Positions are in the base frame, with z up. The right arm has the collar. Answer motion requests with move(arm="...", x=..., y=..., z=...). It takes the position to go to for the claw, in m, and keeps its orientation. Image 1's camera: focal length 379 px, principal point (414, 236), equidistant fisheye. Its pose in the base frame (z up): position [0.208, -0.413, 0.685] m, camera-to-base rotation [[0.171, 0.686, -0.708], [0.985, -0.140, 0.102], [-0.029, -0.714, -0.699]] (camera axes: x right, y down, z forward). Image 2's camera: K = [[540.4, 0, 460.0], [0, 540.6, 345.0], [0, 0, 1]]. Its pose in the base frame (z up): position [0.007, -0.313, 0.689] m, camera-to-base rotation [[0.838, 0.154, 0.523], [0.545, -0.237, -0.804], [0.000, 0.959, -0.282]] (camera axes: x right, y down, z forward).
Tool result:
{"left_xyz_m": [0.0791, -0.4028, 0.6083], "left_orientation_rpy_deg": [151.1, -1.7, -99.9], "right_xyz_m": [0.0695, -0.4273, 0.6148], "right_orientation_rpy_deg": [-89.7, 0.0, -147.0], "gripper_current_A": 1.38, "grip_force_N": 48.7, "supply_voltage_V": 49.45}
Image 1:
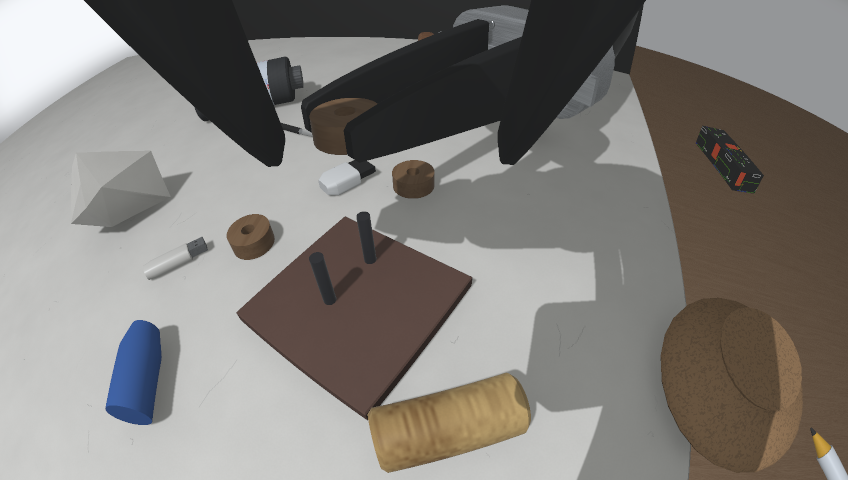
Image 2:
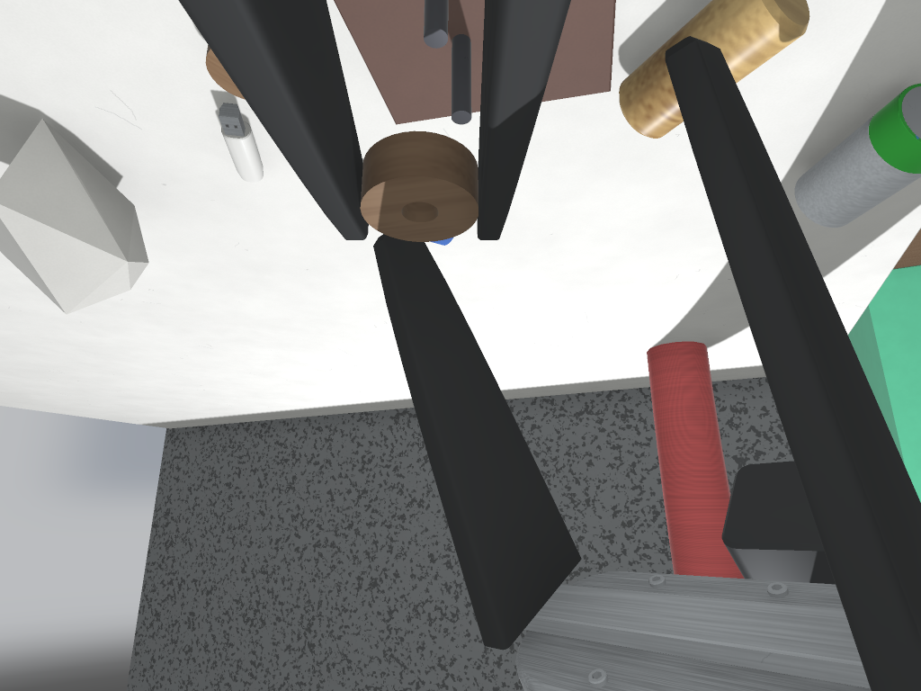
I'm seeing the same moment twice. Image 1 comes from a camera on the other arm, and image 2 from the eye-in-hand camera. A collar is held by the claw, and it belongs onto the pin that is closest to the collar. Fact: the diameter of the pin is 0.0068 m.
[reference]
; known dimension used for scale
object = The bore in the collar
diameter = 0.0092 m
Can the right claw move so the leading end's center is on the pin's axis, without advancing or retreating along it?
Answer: move(arm="right", x=0.0723, y=-0.4257, z=0.6148)
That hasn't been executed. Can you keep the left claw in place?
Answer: move(arm="left", x=0.0791, y=-0.4028, z=0.6083)
